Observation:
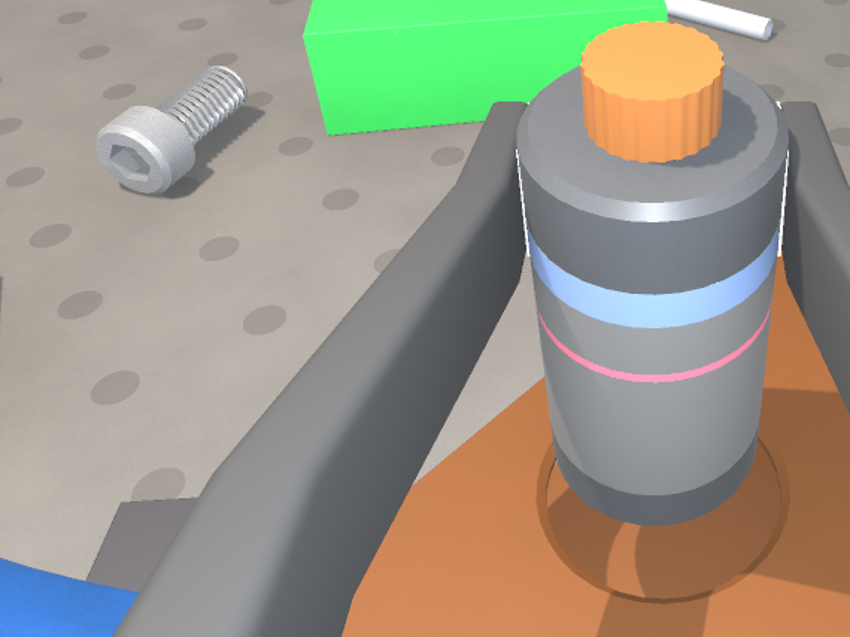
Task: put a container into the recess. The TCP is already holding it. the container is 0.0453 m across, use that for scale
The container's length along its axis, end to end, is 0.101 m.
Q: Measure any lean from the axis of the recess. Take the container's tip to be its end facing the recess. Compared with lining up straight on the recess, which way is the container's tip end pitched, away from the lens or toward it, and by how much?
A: Away from the lens, 4°
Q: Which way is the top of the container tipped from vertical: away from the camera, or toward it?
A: toward
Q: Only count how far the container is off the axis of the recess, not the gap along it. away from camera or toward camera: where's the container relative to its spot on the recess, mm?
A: away from camera, 6 mm
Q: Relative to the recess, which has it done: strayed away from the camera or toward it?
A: away
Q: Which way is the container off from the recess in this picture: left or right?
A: left
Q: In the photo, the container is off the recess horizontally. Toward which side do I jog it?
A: The right side
